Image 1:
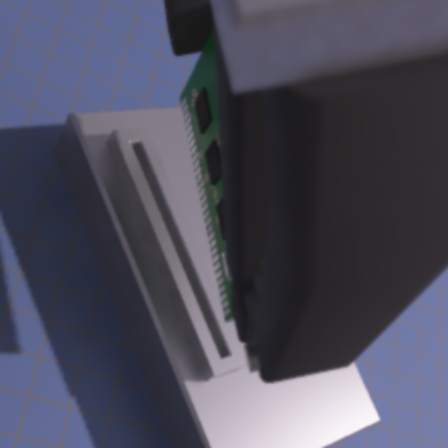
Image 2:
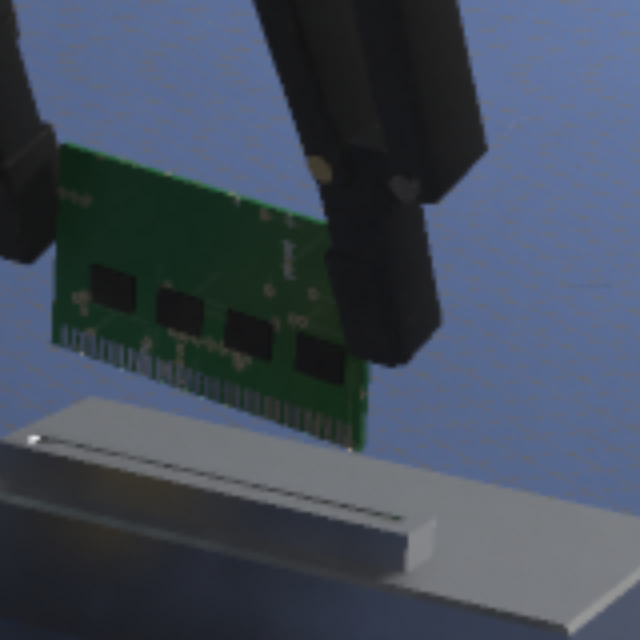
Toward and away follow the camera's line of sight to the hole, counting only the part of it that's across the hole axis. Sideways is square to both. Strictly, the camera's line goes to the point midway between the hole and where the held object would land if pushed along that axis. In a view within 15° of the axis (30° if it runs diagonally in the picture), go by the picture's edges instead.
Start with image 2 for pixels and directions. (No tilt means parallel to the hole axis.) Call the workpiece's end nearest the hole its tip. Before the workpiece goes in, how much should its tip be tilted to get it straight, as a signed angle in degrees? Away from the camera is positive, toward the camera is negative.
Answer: -6.1°
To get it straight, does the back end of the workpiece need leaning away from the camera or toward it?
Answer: Away from the camera
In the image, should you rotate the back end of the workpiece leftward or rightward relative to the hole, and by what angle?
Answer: Rightward, 1.6°
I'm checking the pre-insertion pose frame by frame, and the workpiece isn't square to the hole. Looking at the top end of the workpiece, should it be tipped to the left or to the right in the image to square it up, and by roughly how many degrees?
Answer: To the right, about 1.6°
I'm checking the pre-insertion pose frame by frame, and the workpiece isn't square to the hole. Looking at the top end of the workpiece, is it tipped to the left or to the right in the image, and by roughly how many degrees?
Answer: To the left, about 1.6°
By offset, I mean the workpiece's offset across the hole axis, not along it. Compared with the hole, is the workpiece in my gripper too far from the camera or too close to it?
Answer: It's too far from the camera.
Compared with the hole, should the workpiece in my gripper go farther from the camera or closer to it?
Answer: It should go closer to the camera.
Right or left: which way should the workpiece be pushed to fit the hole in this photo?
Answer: It should be pushed to the right.
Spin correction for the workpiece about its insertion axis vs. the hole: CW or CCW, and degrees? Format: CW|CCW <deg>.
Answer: CCW 11.9
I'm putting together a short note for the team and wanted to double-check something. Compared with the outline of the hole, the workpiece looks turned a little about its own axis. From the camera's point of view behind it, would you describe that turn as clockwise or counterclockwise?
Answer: Clockwise
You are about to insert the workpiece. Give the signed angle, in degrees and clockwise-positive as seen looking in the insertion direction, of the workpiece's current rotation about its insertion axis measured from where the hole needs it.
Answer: +11.9°
